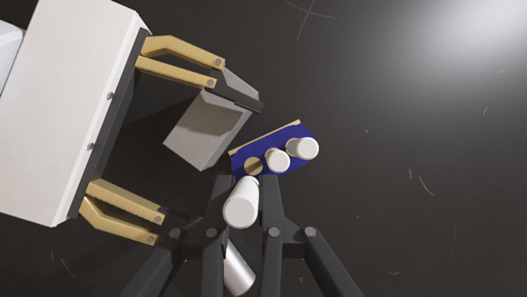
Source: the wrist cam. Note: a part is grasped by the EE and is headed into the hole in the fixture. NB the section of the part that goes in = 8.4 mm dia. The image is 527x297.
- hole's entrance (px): (253, 166)
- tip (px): (251, 177)
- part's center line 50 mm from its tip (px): (247, 188)
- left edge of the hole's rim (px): (244, 166)
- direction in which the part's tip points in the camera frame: [0.00, -0.01, 1.00]
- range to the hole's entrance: 20.7 cm
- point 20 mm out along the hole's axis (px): (252, 168)
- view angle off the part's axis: 7°
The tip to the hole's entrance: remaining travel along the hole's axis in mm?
Can't tell exactly when looking along the axis: roughly 0 to 19 mm. A side view would help.
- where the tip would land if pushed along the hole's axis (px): (251, 175)
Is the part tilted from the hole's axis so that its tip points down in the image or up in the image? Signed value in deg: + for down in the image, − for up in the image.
0
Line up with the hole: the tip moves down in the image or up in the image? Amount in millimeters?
up, 7.5 mm
